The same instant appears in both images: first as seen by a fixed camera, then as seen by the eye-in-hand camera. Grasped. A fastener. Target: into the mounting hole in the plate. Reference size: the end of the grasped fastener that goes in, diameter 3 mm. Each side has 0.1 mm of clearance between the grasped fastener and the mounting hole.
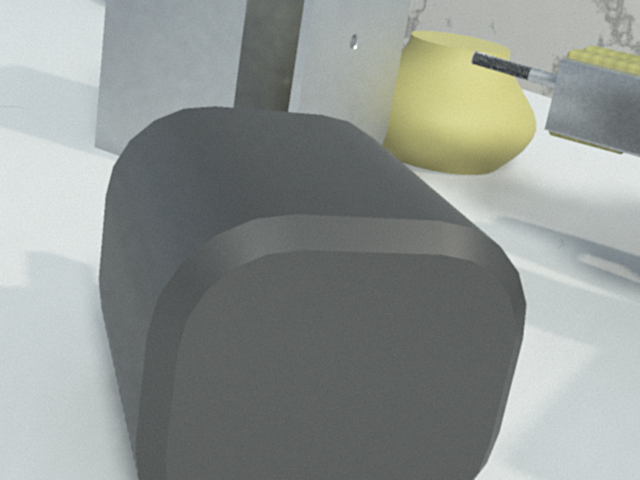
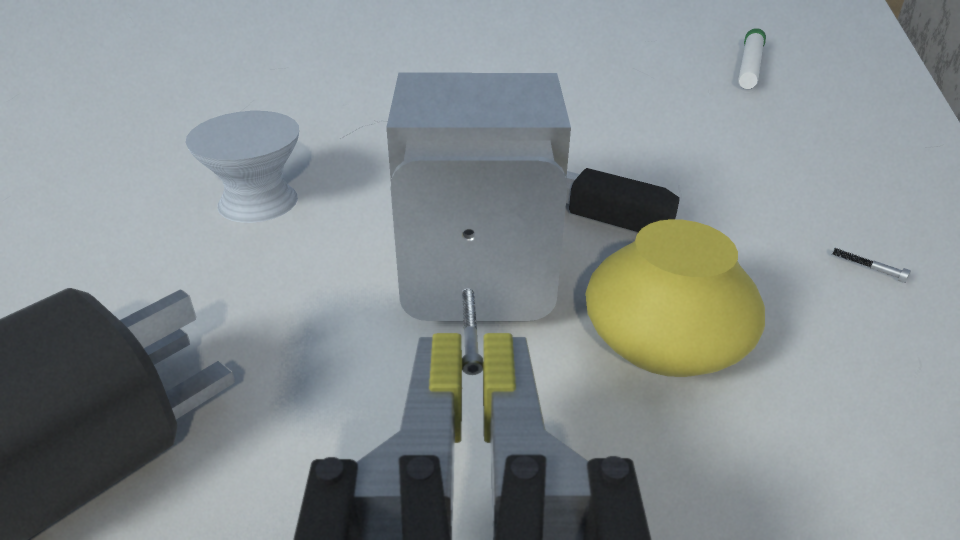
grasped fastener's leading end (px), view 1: (473, 57)
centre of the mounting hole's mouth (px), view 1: (354, 42)
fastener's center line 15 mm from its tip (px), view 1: (540, 77)
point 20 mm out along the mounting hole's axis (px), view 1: (433, 62)
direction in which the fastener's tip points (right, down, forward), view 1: [-0.86, -0.34, 0.38]
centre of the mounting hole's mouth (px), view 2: (468, 234)
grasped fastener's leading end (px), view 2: (468, 292)
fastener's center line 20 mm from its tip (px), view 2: (471, 354)
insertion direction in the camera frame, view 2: [-0.01, -0.60, 0.80]
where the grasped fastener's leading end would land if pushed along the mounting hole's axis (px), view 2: (468, 225)
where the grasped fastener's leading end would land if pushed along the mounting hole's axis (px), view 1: (356, 28)
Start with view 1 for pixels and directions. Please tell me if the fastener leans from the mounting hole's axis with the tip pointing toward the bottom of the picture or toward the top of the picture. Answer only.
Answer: up
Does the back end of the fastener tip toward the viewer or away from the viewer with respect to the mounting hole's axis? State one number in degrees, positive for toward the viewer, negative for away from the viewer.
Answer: -3
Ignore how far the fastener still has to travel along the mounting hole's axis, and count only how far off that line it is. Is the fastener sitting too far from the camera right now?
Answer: No
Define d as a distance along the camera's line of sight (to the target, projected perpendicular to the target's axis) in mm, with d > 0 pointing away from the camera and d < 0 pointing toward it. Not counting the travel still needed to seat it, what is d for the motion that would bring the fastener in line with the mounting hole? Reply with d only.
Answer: 0.6
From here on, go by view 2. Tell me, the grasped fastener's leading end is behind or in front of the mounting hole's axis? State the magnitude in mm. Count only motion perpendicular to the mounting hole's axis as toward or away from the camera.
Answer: in front, 3.0 mm
